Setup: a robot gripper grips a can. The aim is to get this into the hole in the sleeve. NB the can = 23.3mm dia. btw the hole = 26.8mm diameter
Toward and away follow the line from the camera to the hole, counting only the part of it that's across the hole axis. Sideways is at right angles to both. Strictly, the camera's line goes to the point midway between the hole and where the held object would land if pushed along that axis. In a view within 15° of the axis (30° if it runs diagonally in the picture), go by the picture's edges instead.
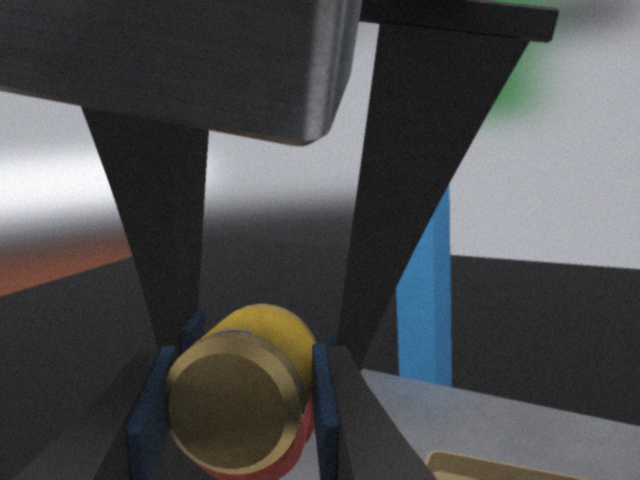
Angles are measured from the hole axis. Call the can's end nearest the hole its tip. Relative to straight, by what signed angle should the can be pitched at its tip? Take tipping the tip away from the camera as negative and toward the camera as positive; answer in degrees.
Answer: +8.7°

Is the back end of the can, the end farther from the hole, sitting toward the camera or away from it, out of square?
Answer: Toward the camera

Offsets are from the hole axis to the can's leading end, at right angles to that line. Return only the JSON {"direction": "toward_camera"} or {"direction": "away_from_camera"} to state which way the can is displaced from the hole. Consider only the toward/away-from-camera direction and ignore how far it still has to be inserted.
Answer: {"direction": "toward_camera"}

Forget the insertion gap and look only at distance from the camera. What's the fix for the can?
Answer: Move it away from the camera.
